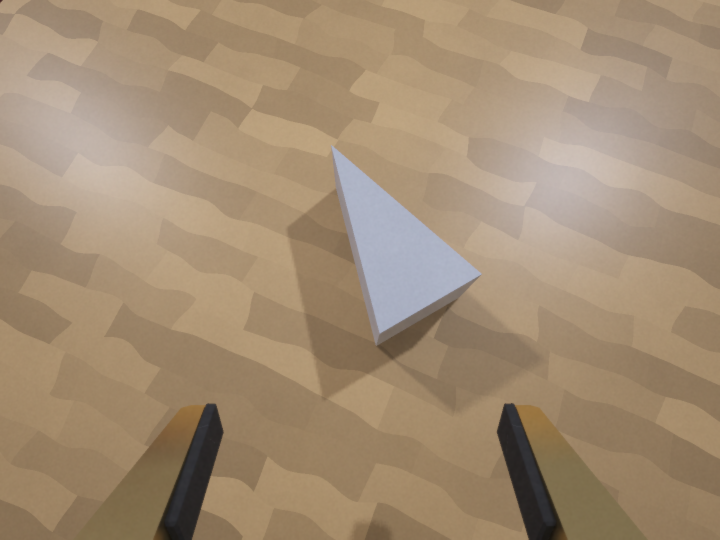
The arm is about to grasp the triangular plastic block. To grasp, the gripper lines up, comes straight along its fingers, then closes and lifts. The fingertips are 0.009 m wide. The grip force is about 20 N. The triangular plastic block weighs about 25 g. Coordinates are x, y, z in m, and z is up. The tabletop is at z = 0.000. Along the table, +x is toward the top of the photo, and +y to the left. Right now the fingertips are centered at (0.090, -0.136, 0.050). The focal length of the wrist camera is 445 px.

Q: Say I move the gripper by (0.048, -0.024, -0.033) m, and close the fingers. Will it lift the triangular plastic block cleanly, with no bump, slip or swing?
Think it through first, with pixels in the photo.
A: Open fingertips: (343, 251) and (532, 251)
Their height above the table: 0.017 m
Way in: clear.
The fingers overlap it by 0.024 m from their tips.
Width at the pads: 0.035 m
Once gripped, the pads press on it about 5° from head-on.
Weight: about 25 g
Center of mass: (392, 261)
The pads can hold that.
Answer: Yes.
